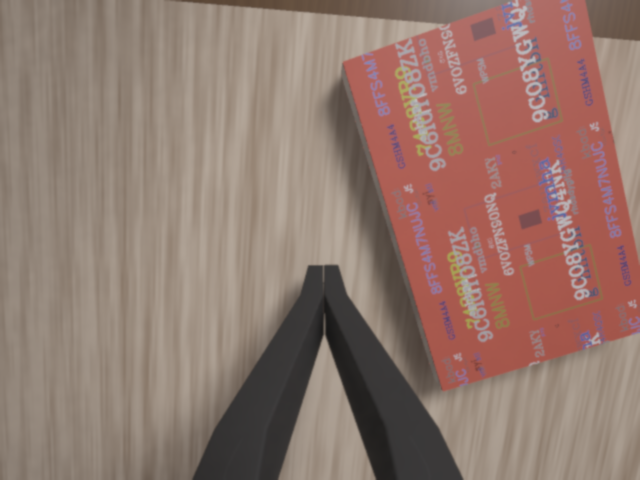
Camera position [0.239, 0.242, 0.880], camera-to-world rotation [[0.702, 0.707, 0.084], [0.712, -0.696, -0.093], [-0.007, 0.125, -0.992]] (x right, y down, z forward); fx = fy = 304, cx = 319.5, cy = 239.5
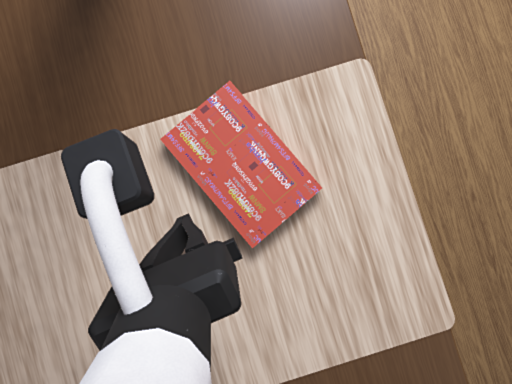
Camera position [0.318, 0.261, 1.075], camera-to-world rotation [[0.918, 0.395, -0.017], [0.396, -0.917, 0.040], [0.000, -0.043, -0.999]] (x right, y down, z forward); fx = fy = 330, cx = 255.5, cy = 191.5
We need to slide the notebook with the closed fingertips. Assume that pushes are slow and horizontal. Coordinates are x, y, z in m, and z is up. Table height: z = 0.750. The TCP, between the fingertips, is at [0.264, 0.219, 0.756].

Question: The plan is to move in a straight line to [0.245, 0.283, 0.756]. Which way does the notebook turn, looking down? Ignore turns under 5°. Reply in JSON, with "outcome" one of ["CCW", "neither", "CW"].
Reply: {"outcome": "CW"}

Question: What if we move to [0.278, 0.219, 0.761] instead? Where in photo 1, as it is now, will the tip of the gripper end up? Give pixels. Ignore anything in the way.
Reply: [347, 310]
